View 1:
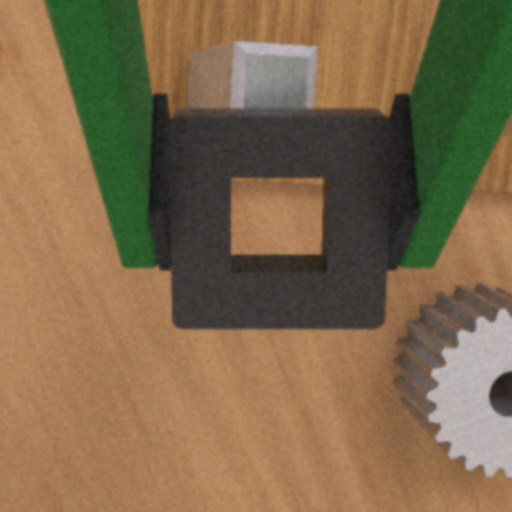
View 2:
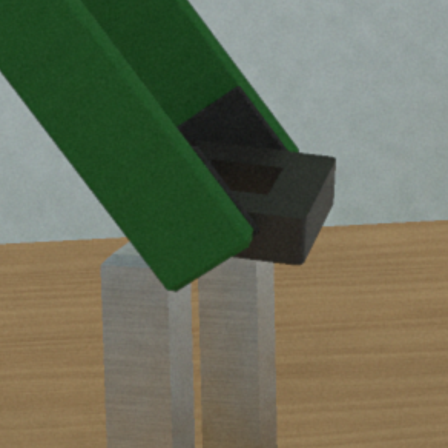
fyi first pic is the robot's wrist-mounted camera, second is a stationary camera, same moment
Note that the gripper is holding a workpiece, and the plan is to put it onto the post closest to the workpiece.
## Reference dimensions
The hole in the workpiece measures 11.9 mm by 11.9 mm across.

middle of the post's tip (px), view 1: x=275, y=87
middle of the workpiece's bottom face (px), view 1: x=276, y=210
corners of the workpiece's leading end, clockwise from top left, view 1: x=172, y=108, x=383, y=108, x=375, y=307, x=176, y=307
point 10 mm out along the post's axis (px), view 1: x=291, y=88
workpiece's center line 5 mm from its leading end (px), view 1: x=278, y=220
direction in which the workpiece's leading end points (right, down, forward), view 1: [0.00, -0.26, 0.96]
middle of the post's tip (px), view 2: x=145, y=248
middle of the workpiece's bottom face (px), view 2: x=237, y=223
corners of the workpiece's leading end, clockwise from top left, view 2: x=178, y=182, x=335, y=202, x=302, y=267, x=134, y=245
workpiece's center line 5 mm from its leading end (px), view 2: x=239, y=194
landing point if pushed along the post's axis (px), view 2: x=238, y=254
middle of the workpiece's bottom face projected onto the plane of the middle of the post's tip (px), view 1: x=269, y=205
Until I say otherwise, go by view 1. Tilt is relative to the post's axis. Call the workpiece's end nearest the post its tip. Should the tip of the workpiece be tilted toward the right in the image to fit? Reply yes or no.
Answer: no
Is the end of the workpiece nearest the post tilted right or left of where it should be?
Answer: right
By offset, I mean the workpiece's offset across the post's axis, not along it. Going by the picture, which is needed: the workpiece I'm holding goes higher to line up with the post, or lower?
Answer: higher
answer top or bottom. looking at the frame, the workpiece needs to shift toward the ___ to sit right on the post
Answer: top
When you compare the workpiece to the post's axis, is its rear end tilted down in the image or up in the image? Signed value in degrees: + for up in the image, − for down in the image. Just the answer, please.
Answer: -5
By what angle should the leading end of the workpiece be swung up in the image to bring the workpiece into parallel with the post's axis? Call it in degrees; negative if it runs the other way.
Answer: -5
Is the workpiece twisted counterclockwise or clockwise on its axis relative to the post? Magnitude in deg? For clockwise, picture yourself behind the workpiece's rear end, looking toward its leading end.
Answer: counterclockwise, 4°
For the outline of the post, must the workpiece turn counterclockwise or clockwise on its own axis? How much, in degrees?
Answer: clockwise, 4°
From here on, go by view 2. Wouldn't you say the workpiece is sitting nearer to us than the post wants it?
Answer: Yes
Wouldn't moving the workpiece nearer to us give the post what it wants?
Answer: No
